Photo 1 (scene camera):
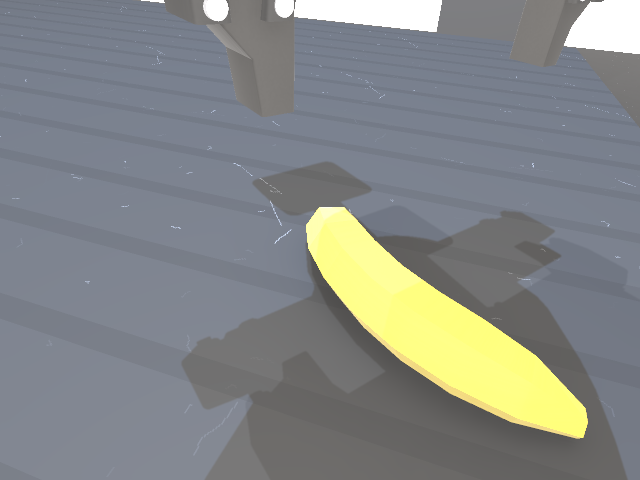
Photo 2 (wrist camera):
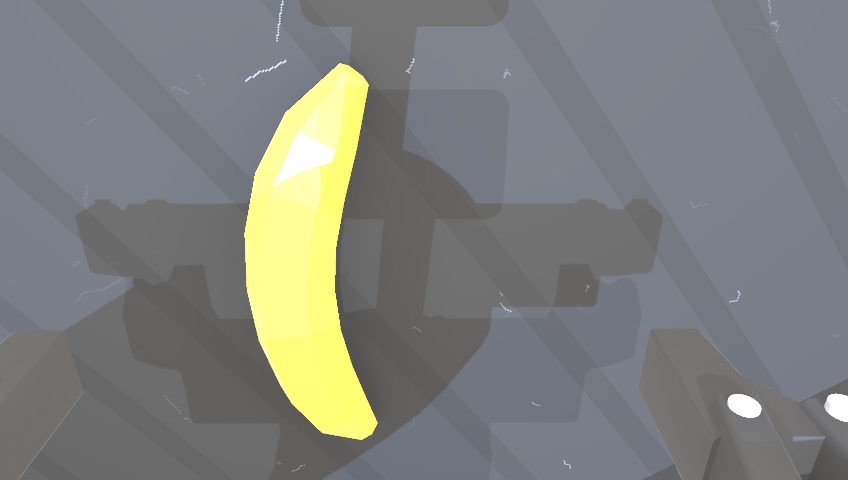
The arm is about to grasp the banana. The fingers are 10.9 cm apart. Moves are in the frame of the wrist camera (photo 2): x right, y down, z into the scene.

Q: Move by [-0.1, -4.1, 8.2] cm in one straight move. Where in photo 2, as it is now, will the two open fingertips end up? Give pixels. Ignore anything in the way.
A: [216, 185] and [550, 185]

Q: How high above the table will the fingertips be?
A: -1.6 cm

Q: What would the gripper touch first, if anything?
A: The table

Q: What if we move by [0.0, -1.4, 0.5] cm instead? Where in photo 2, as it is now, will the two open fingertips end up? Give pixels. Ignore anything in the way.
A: [89, 287] and [634, 286]

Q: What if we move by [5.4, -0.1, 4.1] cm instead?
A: [374, 325] and [793, 324]

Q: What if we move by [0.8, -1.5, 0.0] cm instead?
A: [114, 283] and [683, 282]
